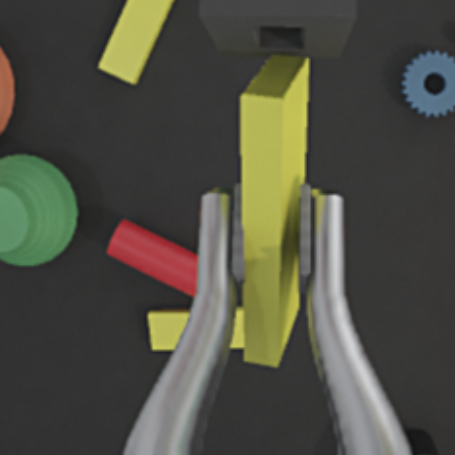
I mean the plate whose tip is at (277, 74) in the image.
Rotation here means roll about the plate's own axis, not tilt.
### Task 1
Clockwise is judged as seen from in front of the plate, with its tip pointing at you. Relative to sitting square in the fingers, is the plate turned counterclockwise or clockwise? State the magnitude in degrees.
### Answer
Clockwise, 13°
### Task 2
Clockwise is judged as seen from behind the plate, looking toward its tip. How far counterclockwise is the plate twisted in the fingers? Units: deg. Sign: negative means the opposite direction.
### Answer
13
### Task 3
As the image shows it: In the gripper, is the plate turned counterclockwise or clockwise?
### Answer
Clockwise
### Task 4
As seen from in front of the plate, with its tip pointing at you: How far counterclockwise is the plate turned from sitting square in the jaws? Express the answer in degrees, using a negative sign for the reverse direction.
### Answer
-13
